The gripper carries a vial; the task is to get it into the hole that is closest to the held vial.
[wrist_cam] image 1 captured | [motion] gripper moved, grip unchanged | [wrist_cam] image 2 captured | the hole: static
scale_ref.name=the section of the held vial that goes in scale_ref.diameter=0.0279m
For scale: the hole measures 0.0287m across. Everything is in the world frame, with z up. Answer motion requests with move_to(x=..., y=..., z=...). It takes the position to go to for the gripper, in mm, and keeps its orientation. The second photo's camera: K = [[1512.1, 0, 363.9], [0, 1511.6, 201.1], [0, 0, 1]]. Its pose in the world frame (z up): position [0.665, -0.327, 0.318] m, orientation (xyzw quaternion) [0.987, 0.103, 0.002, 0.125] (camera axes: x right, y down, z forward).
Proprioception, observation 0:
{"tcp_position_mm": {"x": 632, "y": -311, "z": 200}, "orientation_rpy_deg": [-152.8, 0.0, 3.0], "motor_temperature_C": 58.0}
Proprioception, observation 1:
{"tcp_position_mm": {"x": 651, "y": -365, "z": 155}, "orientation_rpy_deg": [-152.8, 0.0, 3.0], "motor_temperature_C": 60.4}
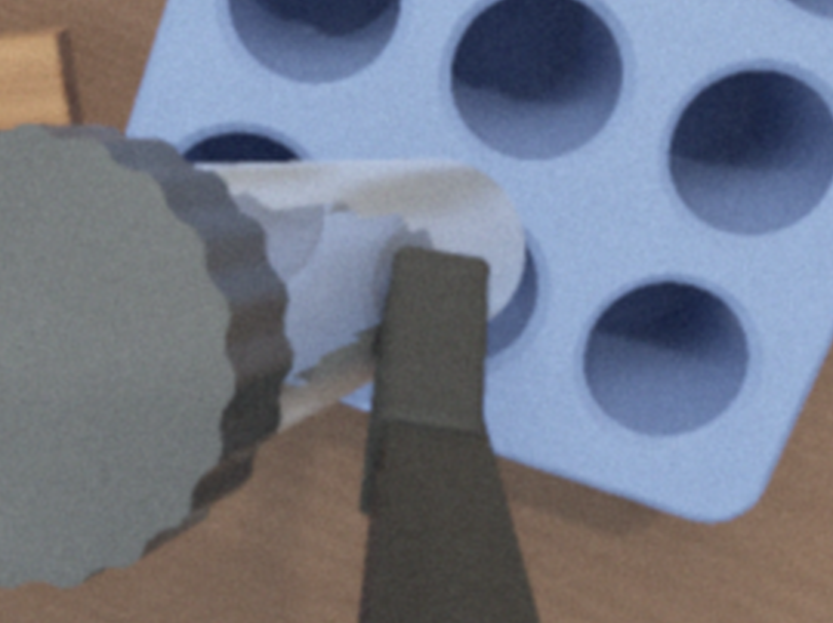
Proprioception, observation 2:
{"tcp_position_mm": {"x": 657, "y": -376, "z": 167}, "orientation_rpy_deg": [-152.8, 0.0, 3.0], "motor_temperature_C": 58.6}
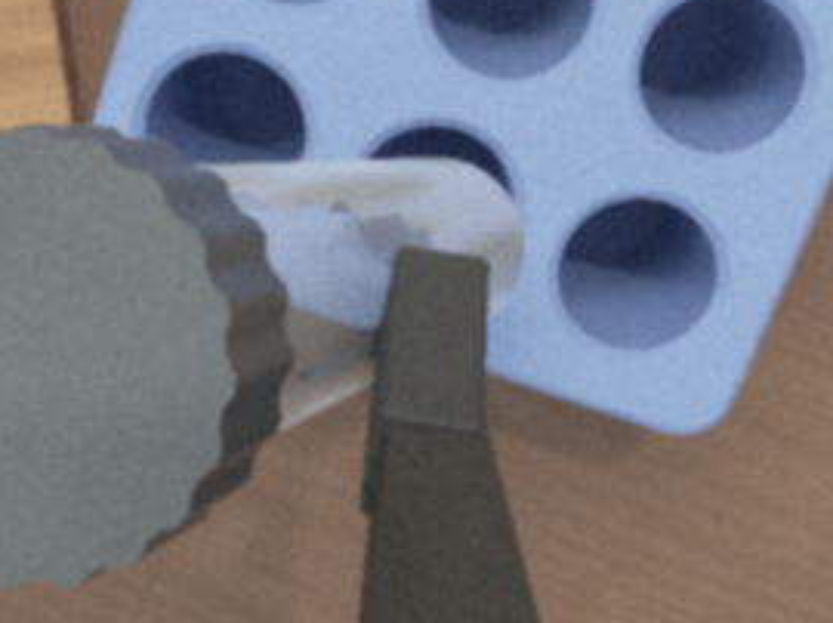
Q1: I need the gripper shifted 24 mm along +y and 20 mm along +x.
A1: move_to(x=677, y=-352, z=167)
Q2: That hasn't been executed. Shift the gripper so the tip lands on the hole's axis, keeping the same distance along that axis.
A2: move_to(x=657, y=-377, z=167)
